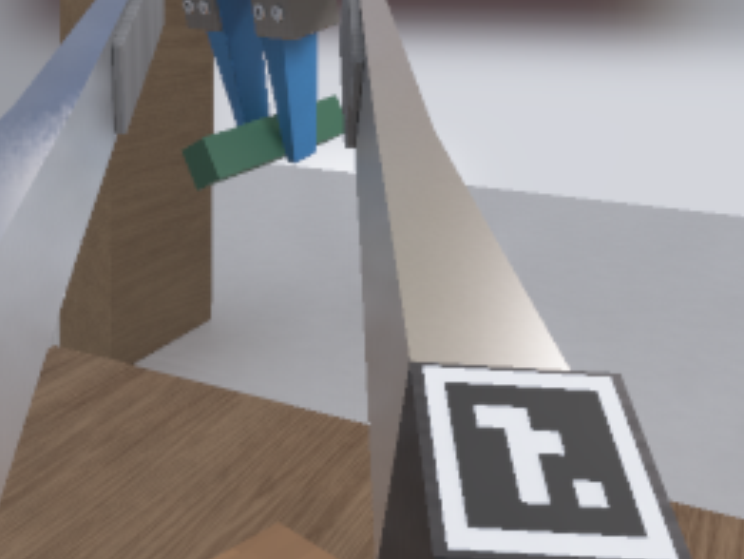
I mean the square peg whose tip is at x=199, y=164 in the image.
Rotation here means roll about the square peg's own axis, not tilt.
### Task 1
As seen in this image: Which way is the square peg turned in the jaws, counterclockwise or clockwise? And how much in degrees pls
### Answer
28° counterclockwise

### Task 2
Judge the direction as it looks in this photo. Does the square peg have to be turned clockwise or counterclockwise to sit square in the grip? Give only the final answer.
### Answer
clockwise

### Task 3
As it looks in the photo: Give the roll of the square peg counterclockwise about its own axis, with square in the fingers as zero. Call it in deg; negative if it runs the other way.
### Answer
28

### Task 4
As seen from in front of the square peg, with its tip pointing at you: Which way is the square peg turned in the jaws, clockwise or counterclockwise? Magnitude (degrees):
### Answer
28° counterclockwise
